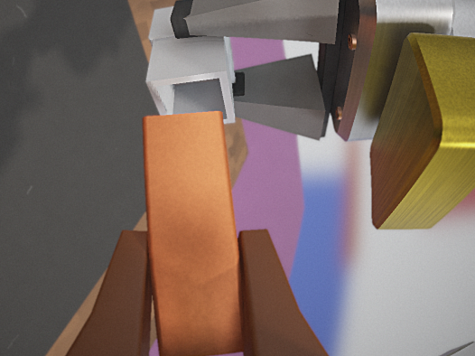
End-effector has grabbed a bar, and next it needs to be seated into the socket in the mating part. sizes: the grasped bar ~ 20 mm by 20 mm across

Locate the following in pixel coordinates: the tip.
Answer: (183, 126)

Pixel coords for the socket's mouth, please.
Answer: (193, 103)

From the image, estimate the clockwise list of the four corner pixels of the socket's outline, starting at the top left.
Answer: (155, 86), (219, 78), (227, 118), (171, 125)

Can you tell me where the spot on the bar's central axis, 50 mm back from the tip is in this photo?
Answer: (199, 314)

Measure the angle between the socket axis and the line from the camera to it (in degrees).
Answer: 48°

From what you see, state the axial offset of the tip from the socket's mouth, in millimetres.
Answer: 18.2 mm

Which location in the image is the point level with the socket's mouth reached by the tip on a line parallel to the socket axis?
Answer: (185, 80)

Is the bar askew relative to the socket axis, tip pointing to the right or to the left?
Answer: Left

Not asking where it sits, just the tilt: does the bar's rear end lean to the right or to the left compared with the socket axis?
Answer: Right

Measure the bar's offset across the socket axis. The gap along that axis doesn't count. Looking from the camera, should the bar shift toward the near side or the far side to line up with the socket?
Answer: Far side

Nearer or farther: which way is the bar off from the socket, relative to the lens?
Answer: Nearer

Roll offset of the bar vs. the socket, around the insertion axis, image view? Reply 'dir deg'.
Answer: cw 11

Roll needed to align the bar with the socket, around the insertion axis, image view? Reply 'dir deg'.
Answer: ccw 11

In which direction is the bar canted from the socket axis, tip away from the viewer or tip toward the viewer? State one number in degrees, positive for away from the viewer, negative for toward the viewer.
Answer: -19

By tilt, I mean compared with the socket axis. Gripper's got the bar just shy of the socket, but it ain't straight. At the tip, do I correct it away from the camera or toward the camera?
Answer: Away

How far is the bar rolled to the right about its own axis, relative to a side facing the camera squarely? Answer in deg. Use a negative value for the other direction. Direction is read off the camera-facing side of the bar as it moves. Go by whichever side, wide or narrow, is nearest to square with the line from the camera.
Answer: 0
